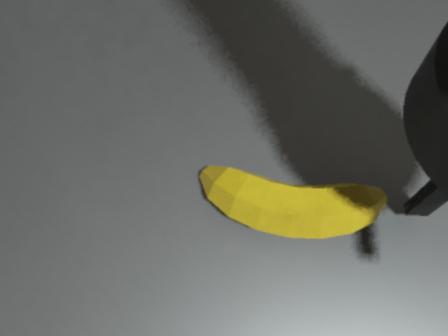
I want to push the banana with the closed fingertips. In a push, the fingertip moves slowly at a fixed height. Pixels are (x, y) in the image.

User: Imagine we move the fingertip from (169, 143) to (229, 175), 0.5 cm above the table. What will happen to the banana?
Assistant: It slides along with almost no turn.
